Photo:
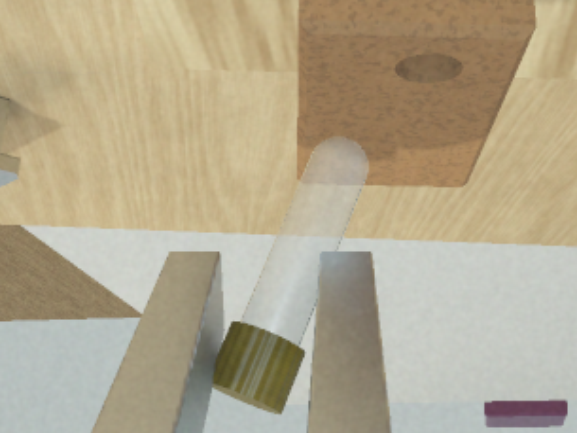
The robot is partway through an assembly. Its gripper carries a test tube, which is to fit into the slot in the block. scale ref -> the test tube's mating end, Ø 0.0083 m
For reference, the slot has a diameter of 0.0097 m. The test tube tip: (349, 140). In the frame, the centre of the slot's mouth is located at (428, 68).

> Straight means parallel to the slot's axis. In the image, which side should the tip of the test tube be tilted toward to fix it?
Left
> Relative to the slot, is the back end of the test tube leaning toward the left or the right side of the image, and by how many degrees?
Toward the left side, 21 degrees
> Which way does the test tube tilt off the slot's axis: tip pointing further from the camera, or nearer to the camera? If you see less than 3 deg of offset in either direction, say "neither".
neither
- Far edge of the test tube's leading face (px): (349, 145)
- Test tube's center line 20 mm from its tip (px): (294, 274)
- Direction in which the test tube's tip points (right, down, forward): [0.36, -0.83, 0.42]
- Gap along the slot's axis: 10.0 mm
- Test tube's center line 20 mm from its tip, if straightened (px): (348, 283)
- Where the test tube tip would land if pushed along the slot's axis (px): (349, 76)
